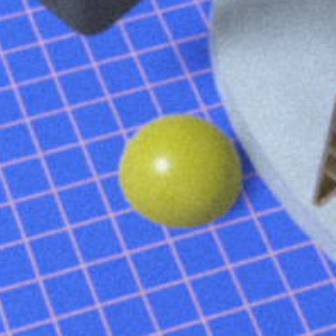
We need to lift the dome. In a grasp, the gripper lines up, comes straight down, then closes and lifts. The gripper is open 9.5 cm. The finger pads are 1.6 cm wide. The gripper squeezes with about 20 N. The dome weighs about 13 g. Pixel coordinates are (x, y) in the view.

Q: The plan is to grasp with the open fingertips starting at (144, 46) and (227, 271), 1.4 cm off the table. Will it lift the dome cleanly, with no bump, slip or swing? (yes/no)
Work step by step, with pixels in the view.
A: Way in: clear.
The fingers overlap it by 0.8 cm from their tips.
They meet a corner or a slope.
That's too steep for friction to hold.
Answer: no
